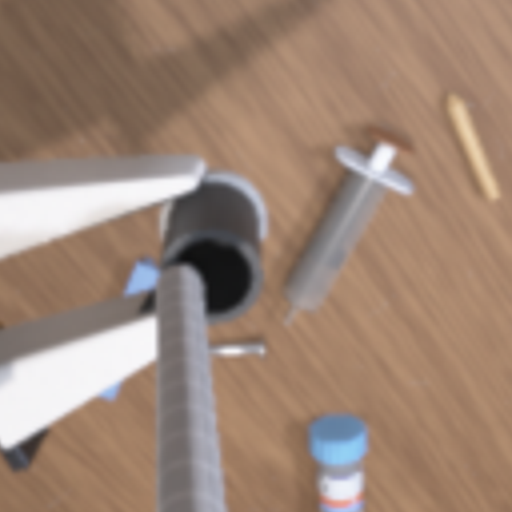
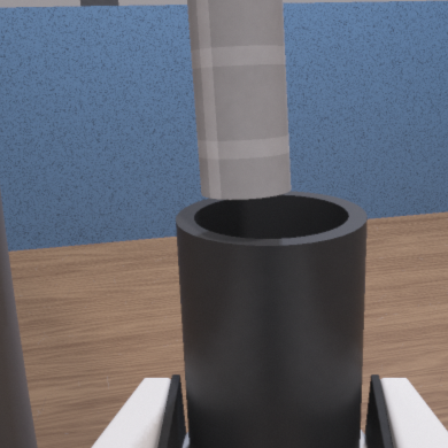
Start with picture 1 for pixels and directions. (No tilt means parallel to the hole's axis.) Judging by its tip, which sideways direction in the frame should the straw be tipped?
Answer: Right

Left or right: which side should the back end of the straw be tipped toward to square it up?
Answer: Left

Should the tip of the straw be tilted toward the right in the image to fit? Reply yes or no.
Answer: yes

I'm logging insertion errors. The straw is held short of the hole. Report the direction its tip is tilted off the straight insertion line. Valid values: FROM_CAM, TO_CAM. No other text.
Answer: FROM_CAM

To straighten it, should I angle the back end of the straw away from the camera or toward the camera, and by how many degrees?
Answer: Away from the camera, 4 degrees

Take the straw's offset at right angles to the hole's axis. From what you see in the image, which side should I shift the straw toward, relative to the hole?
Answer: The right

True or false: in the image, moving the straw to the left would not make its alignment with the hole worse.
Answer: False
